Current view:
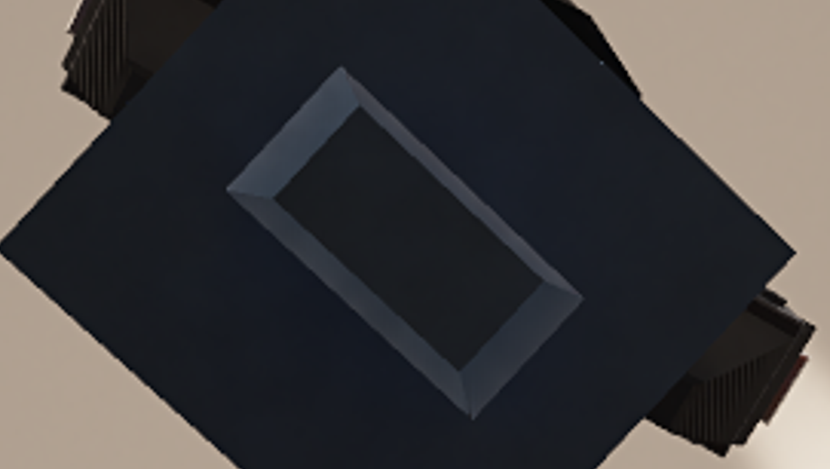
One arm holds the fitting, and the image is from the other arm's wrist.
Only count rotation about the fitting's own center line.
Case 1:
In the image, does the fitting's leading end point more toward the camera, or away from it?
toward
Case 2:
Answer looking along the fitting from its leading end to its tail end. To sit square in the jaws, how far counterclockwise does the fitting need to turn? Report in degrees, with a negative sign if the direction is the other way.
14.1
